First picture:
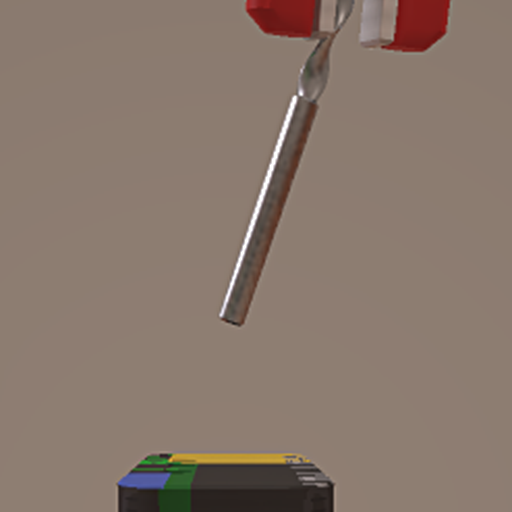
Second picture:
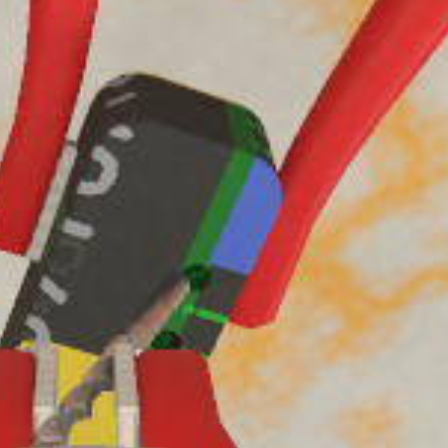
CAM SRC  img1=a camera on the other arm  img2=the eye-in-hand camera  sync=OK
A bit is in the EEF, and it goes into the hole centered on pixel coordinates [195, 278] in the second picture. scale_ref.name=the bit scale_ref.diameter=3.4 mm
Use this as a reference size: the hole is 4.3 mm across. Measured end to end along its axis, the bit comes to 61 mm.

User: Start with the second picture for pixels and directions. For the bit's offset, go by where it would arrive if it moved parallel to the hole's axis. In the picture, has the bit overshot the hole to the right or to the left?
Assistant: It has overshot to the left.
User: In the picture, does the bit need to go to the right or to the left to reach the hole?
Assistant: It needs to go to the right.
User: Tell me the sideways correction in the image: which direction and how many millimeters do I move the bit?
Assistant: Right, 2.5 mm
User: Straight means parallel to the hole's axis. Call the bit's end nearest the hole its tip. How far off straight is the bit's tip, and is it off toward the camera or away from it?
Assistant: 16°, away from the camera
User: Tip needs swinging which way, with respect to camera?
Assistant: Toward the camera.
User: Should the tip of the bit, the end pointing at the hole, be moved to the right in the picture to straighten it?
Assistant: No
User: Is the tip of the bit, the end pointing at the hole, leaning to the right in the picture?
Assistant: Yes
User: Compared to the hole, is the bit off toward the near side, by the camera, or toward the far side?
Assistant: Toward the near side, 10.3 mm.
